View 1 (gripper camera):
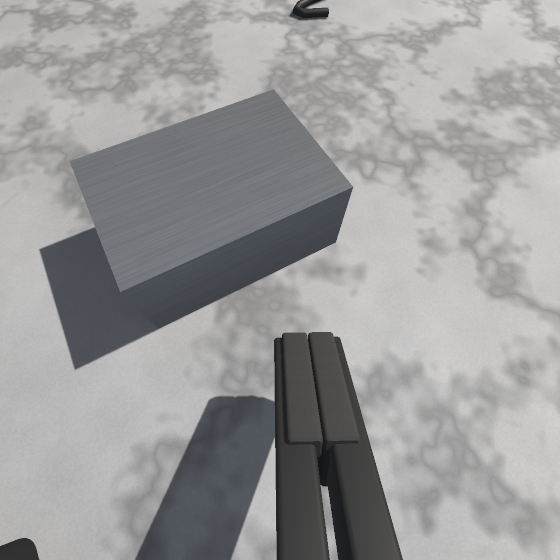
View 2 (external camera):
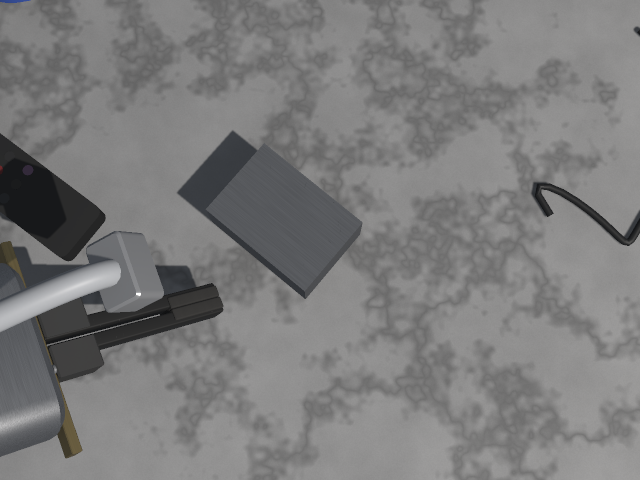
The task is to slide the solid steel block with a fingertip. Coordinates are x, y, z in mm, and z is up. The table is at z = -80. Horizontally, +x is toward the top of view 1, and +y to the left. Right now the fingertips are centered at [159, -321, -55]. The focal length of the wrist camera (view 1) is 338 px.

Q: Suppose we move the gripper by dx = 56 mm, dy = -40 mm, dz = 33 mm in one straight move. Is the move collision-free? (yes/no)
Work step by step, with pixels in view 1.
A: Path of the gripper's tip: [306, 353] to [450, 134]
Height above the table: 25 mm to 58 mm
Nothing is in the way.
Answer: yes

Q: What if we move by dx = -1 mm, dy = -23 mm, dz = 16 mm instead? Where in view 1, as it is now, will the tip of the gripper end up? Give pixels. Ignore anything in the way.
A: [399, 344]

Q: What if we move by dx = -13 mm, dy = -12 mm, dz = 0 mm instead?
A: [350, 400]
